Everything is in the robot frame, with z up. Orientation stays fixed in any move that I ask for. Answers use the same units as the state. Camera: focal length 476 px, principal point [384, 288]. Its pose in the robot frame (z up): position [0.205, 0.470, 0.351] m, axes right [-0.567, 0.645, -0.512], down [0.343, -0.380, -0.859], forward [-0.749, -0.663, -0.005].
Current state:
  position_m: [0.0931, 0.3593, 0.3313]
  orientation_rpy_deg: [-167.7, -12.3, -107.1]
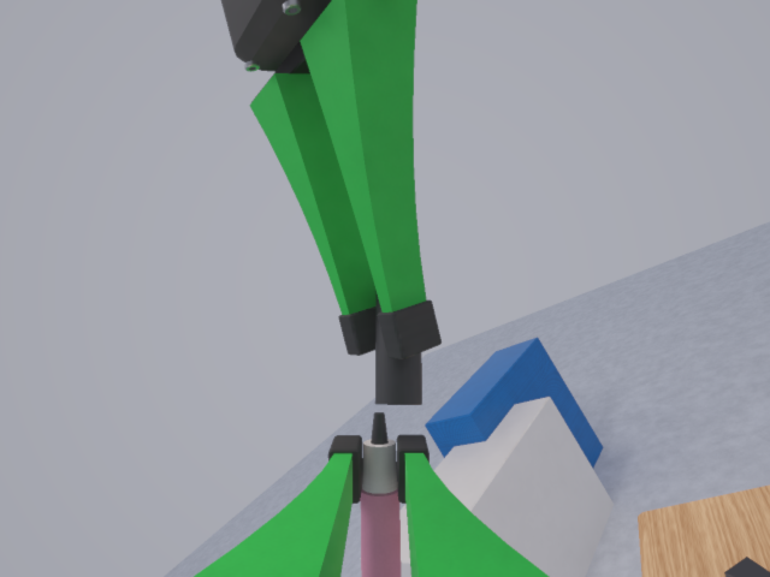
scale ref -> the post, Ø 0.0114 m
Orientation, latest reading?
[-167.7, -12.3, -107.1]
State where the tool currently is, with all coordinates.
[0.0931, 0.3593, 0.3313]
